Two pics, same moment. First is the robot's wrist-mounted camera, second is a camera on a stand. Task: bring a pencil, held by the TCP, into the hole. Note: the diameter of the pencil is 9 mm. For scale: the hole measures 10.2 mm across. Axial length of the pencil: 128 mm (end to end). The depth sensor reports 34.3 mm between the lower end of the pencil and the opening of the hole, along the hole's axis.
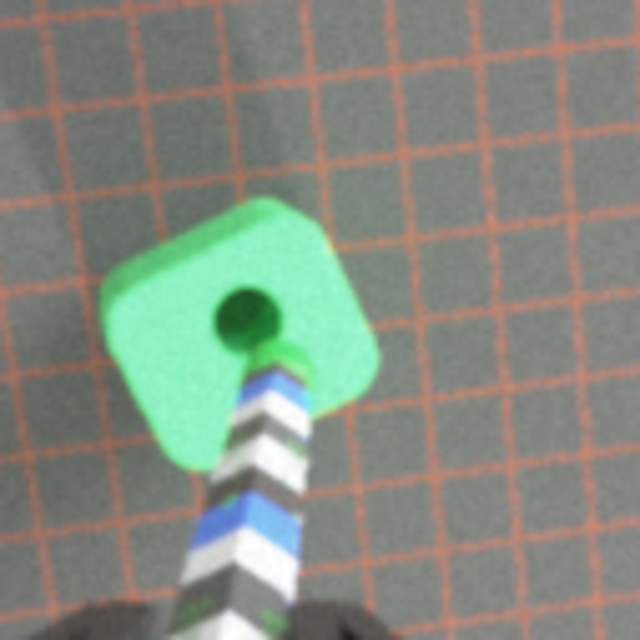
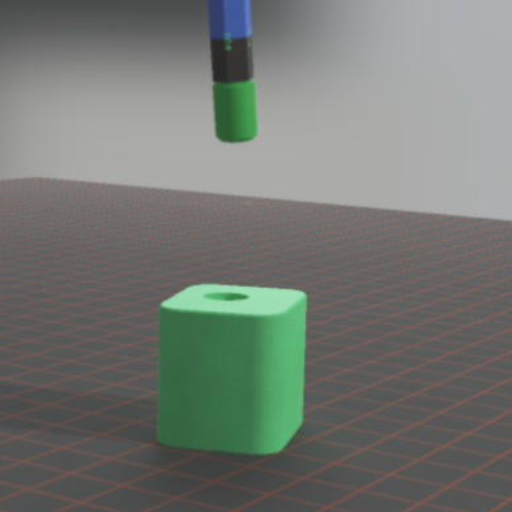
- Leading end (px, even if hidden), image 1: (278, 376)
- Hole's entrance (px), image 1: (248, 321)
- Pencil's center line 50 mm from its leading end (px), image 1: (260, 476)
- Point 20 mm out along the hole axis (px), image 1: (265, 342)
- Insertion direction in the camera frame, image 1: [-0.15, -0.29, 0.94]
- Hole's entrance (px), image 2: (226, 296)
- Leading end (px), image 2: (236, 139)
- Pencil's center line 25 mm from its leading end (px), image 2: (229, 20)
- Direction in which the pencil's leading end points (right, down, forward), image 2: [0.06, 0.94, 0.32]
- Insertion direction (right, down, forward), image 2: [-0.02, 0.98, 0.19]
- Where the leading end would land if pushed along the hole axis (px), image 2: (232, 297)
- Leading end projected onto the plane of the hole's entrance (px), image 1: (247, 336)
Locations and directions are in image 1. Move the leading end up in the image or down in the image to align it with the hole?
Up
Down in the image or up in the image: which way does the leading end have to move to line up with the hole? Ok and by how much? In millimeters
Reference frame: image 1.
Up, 2 mm
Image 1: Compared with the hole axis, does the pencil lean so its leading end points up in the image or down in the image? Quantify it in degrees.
Up, 1.5°
